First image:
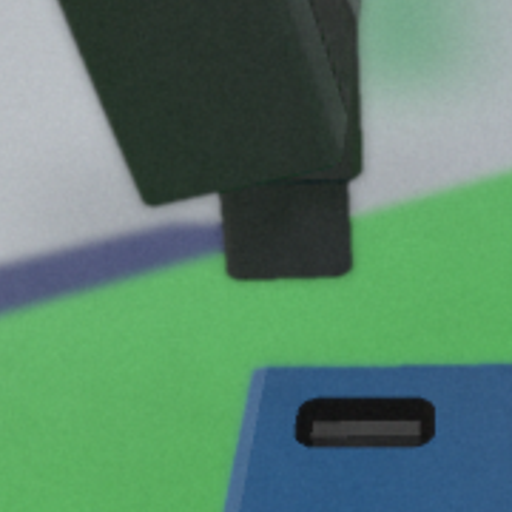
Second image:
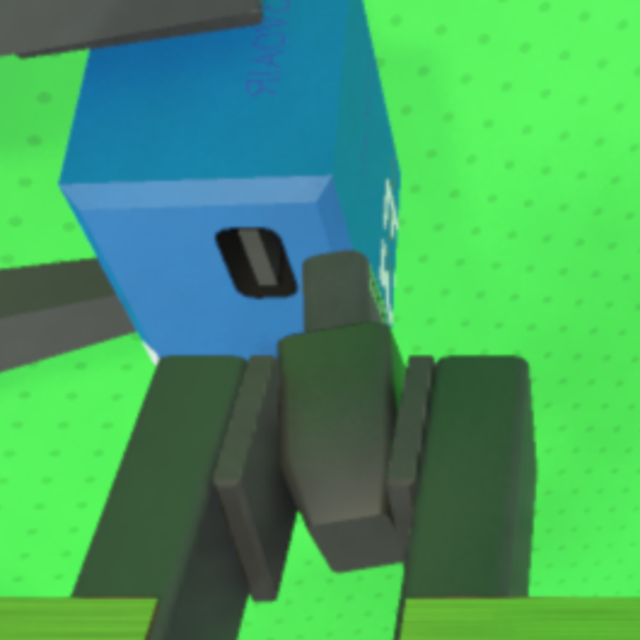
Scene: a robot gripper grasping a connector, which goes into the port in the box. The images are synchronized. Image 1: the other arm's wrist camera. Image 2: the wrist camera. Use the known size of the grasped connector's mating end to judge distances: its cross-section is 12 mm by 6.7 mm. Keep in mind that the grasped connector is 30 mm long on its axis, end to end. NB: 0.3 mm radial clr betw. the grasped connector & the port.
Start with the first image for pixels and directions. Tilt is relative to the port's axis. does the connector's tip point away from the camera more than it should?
no

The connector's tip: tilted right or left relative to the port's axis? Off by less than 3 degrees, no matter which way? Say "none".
none

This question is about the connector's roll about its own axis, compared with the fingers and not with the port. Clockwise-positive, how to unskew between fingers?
+3.6°

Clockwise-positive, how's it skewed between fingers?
-3.6°

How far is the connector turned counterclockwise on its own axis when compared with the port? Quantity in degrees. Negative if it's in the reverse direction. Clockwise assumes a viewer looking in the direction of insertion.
3.7

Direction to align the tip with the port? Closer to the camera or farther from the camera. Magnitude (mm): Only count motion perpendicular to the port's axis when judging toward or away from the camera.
closer, 12.4 mm

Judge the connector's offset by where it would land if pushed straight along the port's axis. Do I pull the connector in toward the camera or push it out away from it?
Pull it in toward the camera, 12.4 mm.
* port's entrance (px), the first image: (365, 421)
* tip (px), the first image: (290, 265)
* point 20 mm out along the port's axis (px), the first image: (352, 229)
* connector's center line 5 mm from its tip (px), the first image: (286, 216)
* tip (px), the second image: (345, 287)
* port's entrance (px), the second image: (257, 264)
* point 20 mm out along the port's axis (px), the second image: (238, 415)
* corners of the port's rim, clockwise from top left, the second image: (209, 228), (277, 225), (302, 297), (239, 299)
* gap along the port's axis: 9.3 mm
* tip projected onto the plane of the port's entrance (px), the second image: (351, 217)
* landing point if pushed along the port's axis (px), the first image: (297, 346)
